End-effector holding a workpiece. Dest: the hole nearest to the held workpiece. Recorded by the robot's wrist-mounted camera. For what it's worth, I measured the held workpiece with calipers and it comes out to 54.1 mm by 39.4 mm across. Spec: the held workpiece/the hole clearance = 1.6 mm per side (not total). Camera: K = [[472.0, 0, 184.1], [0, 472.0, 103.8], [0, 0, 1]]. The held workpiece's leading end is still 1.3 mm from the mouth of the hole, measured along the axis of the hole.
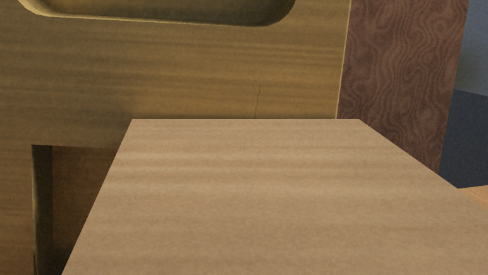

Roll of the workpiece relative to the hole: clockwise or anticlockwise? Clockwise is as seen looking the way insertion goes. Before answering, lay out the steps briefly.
Across its leading end, its midline runs from (136, 194) to (349, 195)
Matched to the hole, that would run from (136, 189) to (349, 200)
So it's rolled about 3° anticlockwise
Final answer: anticlockwise
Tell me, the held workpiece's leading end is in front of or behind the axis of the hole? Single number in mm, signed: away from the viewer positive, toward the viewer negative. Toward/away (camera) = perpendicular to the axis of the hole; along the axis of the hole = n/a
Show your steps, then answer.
Leading end at (242, 195), hole at (144, 229)
Gap along the axis ≈ 1.3 mm
Pushed straight in, it lands at (242, 193)
Its miss has a component of 34.2 px toward the viewer
Scale that way ≈ 3.64 px/mm
Offset = 34.2 / 3.64 = 9.4 mm
Final answer: -9.4
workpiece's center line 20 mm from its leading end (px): (254, 234)
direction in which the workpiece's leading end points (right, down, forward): [0.01, -0.22, 0.98]
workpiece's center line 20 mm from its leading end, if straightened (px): (254, 234)
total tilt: 0°
